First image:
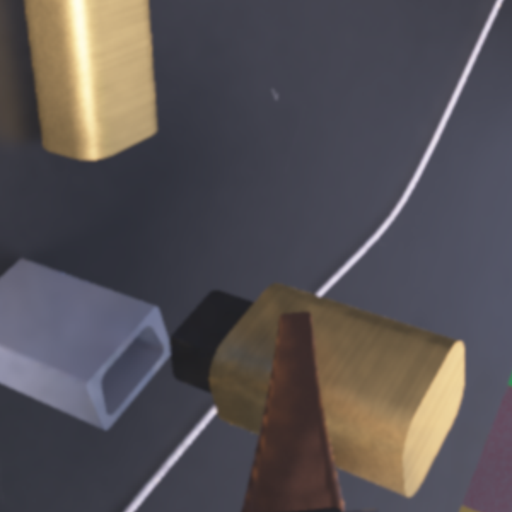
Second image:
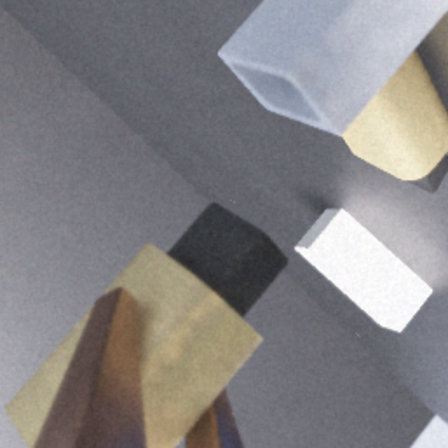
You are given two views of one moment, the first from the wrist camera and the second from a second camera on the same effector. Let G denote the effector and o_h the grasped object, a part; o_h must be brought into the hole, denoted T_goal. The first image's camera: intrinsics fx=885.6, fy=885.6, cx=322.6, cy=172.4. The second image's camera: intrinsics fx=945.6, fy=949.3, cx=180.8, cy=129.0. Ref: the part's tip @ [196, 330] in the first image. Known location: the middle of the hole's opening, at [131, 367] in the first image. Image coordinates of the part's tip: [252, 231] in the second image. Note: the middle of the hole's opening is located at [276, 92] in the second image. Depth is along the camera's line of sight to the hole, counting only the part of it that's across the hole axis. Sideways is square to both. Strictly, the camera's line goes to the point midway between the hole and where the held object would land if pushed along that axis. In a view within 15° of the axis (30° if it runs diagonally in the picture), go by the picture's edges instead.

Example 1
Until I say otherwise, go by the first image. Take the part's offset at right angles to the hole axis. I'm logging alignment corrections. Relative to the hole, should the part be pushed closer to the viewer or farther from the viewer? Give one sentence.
It should be pushed farther from the viewer.
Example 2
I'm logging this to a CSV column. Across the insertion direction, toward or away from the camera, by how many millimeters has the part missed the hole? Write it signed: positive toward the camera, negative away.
10.3
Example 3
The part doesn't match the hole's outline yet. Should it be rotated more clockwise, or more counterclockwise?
It should be rotated more counterclockwise.
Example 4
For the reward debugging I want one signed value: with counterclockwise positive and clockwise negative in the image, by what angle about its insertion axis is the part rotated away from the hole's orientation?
-2°
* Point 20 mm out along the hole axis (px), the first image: [224, 404]
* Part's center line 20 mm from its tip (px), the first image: [302, 368]
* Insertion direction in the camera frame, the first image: [-0.87, -0.21, 0.44]
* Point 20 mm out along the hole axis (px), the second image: [182, 201]
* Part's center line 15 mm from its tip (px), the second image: [184, 311]
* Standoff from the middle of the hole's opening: 15.6 mm
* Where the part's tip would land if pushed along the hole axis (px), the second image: [320, 150]
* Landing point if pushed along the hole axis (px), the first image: [121, 302]
